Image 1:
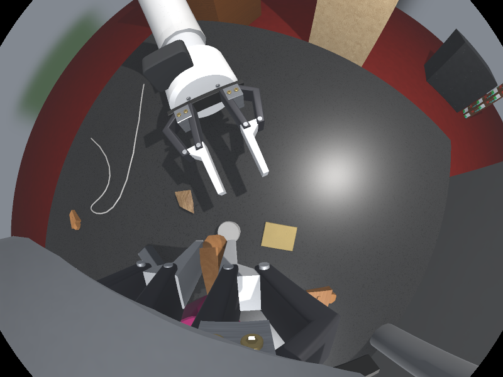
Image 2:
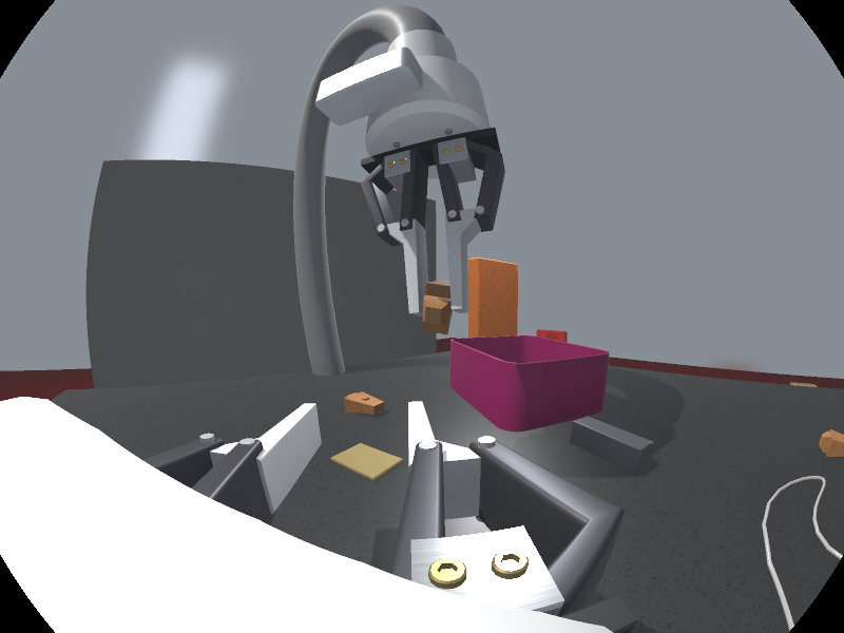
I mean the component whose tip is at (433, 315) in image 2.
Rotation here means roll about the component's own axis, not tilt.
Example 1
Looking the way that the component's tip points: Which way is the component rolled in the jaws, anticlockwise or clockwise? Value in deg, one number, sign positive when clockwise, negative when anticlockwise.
-16
